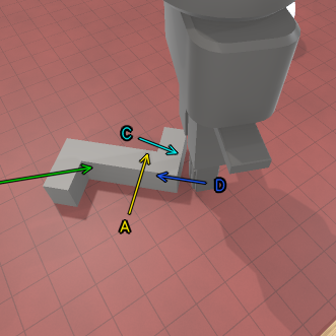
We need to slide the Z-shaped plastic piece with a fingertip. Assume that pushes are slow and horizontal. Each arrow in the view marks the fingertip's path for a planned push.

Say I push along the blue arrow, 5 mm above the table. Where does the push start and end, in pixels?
From [205, 183] to [158, 175]

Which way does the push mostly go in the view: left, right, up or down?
left

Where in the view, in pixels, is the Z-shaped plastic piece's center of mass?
[122, 165]

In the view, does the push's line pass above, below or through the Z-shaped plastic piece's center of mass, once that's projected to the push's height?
Through it

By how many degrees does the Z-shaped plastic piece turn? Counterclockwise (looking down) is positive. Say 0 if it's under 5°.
0
